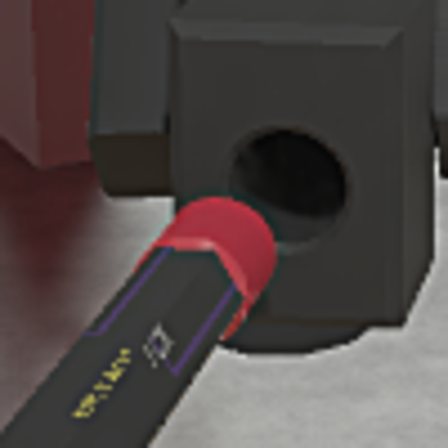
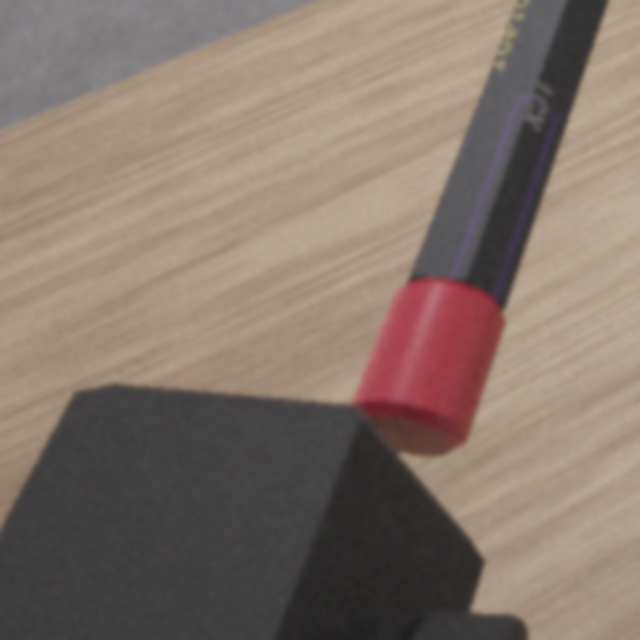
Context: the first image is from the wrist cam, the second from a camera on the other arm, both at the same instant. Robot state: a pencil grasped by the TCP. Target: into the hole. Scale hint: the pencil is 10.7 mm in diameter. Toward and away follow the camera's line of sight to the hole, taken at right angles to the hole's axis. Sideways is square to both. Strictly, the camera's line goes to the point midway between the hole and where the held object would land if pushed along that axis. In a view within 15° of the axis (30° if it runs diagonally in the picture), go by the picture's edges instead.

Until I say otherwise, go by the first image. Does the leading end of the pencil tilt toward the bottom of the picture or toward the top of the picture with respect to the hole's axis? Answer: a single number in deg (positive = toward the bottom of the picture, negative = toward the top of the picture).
0
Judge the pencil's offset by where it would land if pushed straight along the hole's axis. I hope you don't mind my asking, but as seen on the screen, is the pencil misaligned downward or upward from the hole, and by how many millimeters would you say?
Downward, 4 mm
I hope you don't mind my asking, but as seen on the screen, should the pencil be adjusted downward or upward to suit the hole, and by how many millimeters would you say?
Upward, 4 mm
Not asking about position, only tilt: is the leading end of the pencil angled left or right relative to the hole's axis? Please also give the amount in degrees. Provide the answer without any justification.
0°
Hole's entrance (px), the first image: [286, 189]
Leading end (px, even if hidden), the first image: [222, 248]
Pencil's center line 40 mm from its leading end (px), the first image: [96, 417]
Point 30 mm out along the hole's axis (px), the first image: [208, 298]
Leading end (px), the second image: [404, 437]
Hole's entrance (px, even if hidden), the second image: [308, 470]
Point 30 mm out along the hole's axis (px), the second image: [429, 171]
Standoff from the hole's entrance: 5 mm
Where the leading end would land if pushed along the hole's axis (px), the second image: [383, 495]
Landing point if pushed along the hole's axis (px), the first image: [235, 230]
